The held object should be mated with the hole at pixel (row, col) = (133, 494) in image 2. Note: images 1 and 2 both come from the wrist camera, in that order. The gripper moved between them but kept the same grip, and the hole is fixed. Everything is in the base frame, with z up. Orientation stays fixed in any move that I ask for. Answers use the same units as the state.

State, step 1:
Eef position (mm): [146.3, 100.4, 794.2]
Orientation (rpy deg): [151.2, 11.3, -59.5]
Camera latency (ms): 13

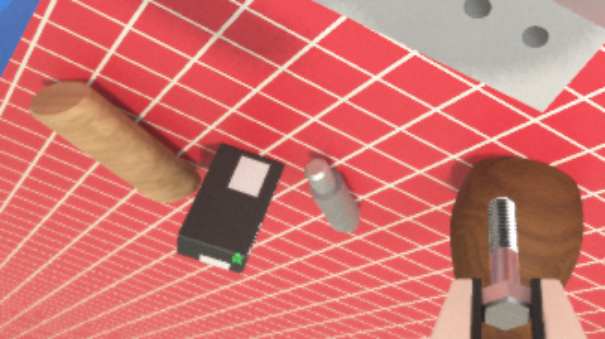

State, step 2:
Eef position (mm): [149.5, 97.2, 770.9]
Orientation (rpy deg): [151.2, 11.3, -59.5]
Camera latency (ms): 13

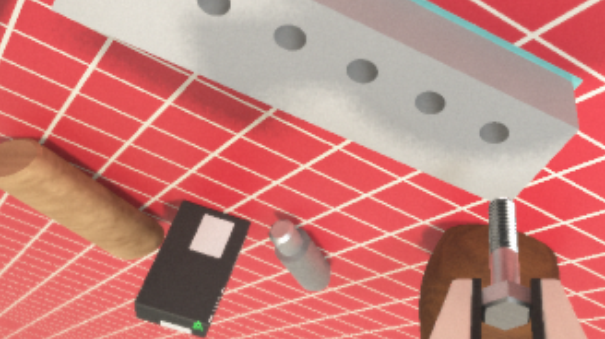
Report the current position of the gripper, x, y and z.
[149.5, 97.2, 770.9]
